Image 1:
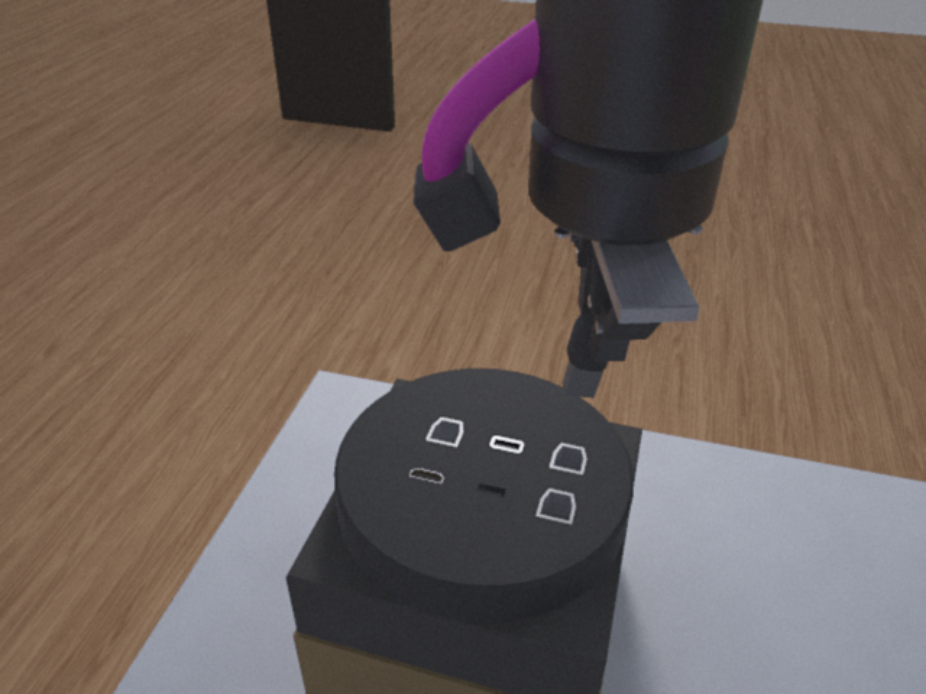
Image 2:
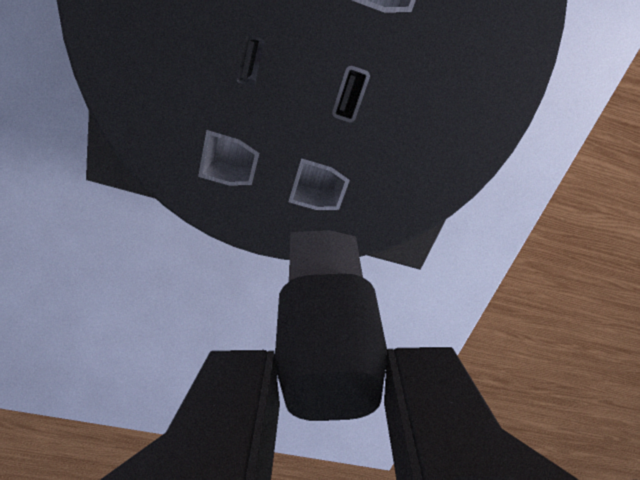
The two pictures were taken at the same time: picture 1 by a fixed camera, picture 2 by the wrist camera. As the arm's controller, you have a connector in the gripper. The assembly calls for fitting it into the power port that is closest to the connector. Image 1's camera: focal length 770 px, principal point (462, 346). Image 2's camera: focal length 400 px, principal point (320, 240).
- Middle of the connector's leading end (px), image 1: (576, 386)
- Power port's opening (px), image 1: (569, 458)
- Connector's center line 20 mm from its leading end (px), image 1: (589, 348)
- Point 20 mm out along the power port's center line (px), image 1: (574, 426)
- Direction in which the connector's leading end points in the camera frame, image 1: [-0.16, 0.79, 0.59]
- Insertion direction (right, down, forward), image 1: [-0.01, 0.79, 0.62]
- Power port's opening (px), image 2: (319, 188)
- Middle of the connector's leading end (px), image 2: (323, 253)
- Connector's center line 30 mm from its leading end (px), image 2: (331, 371)
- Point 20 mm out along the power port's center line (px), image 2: (320, 214)
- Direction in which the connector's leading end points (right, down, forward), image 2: [-0.03, -0.60, 0.80]
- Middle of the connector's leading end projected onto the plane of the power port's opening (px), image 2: (320, 184)
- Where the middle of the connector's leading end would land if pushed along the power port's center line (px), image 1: (566, 457)
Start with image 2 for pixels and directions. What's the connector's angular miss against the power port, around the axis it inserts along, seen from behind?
19 degrees counterclockwise
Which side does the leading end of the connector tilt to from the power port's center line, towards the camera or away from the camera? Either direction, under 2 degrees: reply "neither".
Towards
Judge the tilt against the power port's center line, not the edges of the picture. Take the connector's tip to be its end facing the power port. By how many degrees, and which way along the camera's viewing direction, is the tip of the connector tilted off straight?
9° toward the camera
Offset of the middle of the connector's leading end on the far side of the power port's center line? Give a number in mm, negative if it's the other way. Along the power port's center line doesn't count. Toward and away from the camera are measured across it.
-1.2
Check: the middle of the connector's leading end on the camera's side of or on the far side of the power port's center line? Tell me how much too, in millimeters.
Camera's side, 1.2 mm
